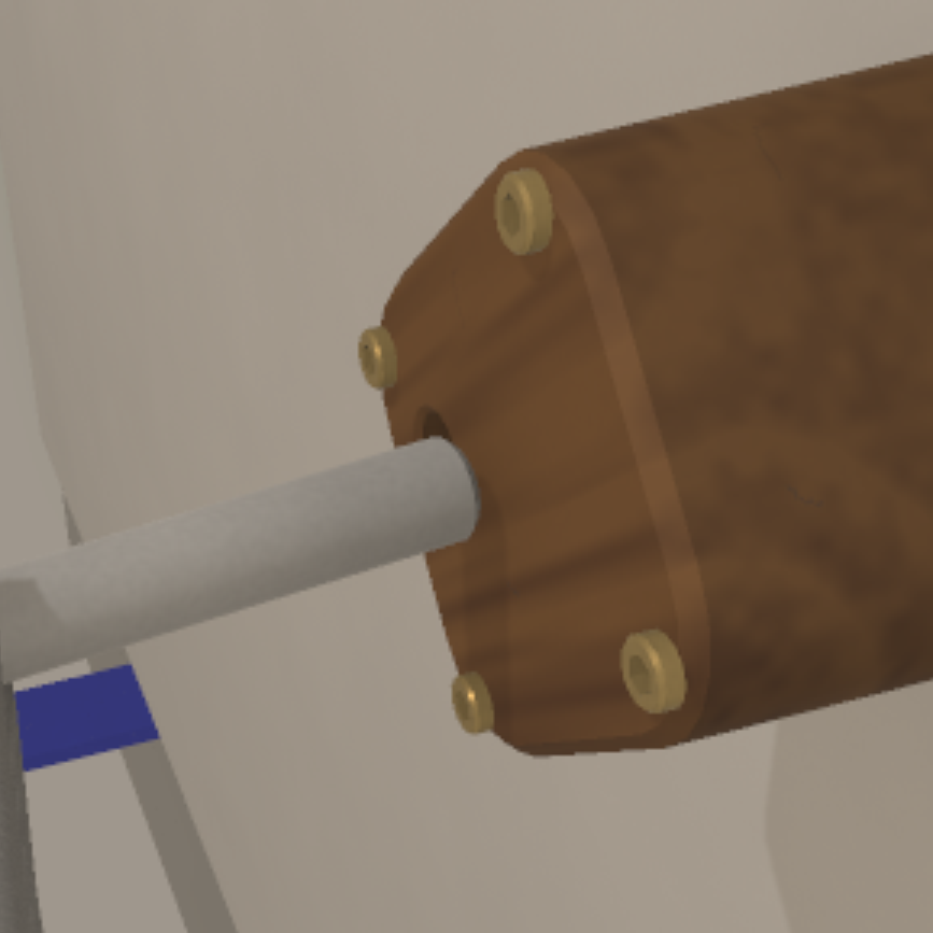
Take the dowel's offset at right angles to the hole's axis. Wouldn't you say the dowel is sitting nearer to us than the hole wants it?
Yes
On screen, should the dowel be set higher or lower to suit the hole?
higher
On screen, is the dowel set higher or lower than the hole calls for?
lower
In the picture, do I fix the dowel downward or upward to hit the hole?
Fix it upward in the picture.
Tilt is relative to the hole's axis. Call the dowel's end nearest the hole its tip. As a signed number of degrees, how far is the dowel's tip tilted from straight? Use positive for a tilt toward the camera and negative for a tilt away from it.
-4°
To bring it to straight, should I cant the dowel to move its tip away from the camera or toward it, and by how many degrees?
Tip toward the camera, 4°
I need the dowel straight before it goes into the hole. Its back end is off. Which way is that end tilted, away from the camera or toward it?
Toward the camera.
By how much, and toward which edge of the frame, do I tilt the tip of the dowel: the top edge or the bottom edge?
3° toward the bottom edge
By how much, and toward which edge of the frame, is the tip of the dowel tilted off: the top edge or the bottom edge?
3° toward the top edge
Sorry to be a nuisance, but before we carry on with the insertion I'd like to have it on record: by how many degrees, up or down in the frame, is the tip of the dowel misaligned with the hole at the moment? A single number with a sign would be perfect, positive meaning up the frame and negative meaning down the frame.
+3°
